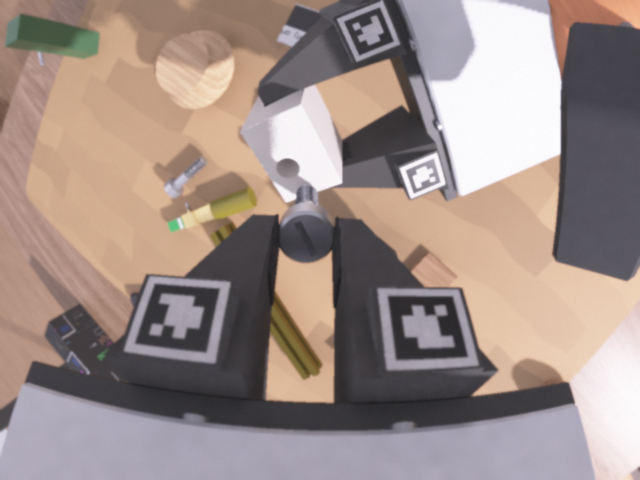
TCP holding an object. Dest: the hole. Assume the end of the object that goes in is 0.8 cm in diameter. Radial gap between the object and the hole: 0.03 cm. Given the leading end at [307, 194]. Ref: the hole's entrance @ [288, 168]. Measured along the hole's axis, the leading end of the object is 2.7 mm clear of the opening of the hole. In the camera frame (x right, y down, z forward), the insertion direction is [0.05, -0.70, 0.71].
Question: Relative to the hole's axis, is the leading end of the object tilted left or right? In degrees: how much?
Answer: Left, 1°
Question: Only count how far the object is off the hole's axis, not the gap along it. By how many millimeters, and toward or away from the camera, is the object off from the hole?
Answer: 8.0 mm away from the camera.
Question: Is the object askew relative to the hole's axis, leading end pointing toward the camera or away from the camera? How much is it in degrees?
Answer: Away, 21°
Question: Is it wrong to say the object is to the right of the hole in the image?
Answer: No
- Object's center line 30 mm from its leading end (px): [306, 225]
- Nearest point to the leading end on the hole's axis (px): [287, 172]
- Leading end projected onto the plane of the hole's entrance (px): [307, 190]
